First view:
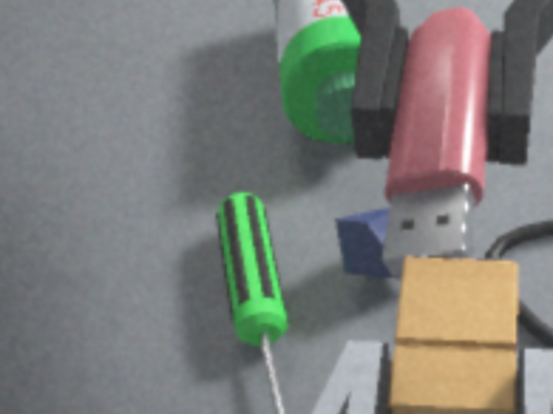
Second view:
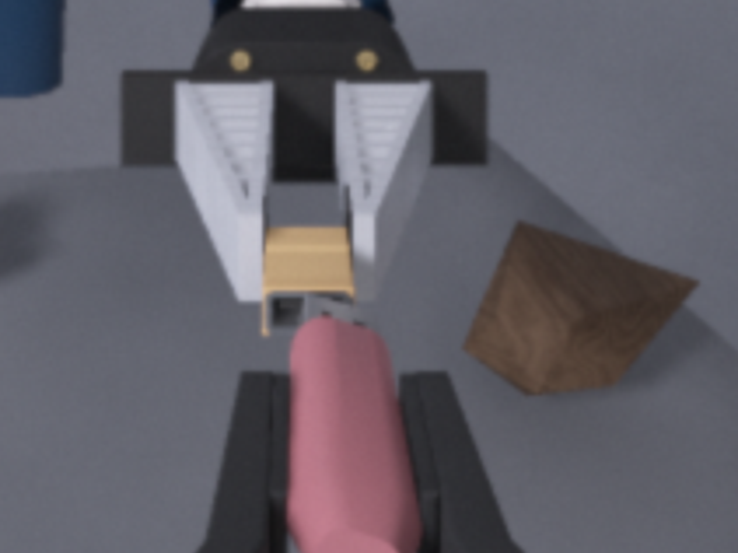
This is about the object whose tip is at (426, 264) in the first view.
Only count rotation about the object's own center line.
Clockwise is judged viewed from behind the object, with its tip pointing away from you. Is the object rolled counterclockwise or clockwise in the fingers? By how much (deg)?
clockwise, 17°
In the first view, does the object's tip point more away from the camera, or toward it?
toward
